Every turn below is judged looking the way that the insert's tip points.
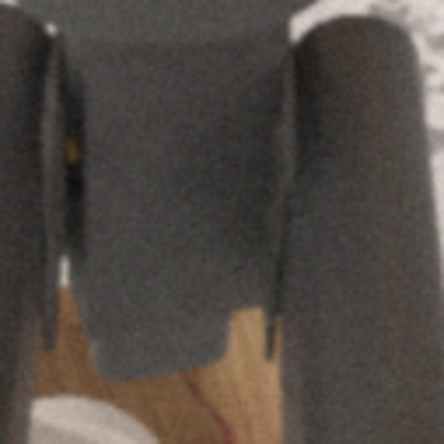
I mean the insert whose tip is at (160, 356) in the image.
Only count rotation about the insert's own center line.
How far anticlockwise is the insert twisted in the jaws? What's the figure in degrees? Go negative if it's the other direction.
17.3
